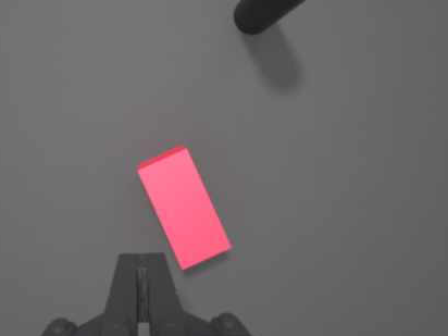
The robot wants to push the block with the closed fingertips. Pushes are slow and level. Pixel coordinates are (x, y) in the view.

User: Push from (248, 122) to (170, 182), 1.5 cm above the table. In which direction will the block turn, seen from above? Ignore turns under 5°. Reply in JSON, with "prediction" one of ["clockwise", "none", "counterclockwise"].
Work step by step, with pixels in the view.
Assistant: In the view, it goes mostly left.
The center of mass is at (181, 203).
The push's line passes above the center of mass.
Pushing left, above the center of mass, turns it counterclockwise.
Answer: {"prediction": "counterclockwise"}
